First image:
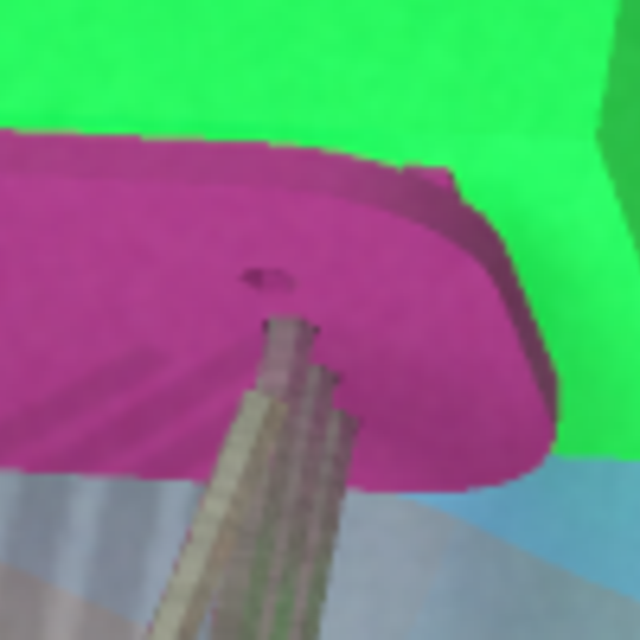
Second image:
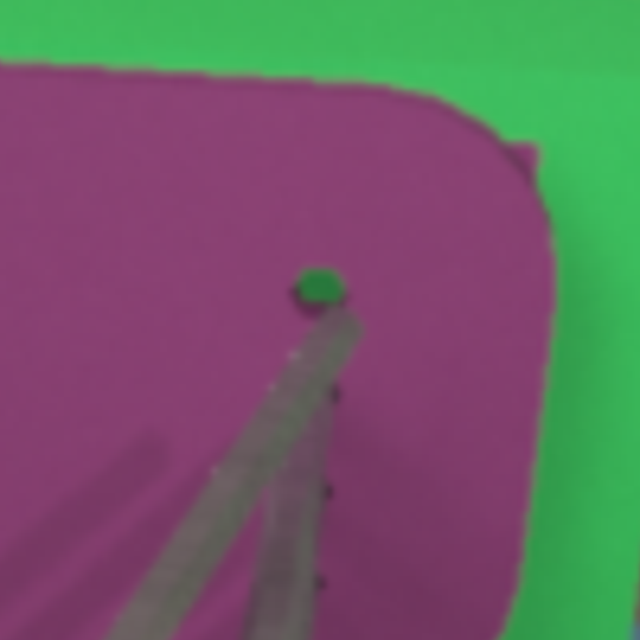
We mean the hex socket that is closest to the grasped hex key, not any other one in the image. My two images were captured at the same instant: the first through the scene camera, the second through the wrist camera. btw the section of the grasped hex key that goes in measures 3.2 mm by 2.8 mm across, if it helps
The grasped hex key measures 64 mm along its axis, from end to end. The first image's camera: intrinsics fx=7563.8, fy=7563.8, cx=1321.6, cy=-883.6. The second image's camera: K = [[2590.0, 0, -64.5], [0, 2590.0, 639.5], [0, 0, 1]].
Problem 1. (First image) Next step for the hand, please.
Tilt the grasped hex key's tail end 11 deg right and 10 deg towards the camera, pivoting on its tip. Move the grasped hex key 1.3 mm left and 1.9 mm away from the camera. Then slide it straight in.

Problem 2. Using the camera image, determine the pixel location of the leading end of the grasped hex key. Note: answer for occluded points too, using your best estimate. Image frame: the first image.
(267, 396)

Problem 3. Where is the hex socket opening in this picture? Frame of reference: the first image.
(269, 280)

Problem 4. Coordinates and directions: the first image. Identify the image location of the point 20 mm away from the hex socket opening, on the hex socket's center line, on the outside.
(212, 571)

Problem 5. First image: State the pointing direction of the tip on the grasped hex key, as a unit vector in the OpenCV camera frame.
[0.31, -0.85, 0.42]

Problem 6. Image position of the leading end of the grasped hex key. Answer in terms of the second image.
(340, 325)

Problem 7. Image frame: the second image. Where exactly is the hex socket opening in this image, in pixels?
(319, 294)

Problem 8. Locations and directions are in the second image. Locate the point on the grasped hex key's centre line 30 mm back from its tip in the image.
(174, 581)

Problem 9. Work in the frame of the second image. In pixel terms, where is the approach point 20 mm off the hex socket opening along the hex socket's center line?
(297, 419)

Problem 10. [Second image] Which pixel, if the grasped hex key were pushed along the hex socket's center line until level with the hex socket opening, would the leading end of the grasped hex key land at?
(348, 275)

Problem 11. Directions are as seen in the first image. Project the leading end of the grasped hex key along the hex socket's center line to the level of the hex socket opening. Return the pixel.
(291, 271)
